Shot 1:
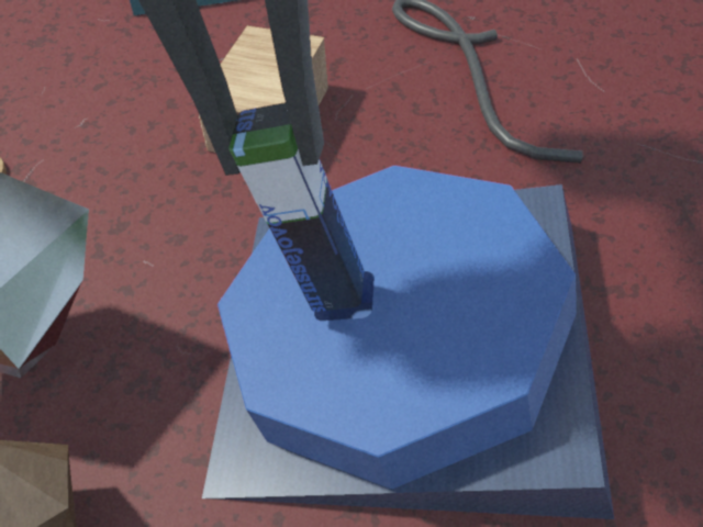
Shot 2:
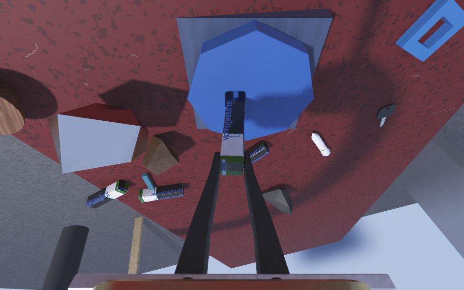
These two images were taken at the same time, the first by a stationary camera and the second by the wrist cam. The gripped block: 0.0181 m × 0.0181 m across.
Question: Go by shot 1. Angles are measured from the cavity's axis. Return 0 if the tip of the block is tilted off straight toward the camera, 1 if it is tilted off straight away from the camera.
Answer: 0

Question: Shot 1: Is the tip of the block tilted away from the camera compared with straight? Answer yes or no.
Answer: no

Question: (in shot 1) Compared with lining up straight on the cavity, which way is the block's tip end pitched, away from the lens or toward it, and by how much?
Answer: Toward the lens, 2°

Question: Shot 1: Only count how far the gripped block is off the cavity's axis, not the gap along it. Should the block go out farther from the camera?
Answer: Yes

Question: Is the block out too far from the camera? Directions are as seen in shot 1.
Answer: No

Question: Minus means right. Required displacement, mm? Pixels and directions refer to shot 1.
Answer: -1.4 mm

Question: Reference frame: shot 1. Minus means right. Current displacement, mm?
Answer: 1.4 mm

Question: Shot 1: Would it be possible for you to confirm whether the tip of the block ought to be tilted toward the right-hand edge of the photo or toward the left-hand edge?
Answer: It ought to be tilted toward the left-hand edge.
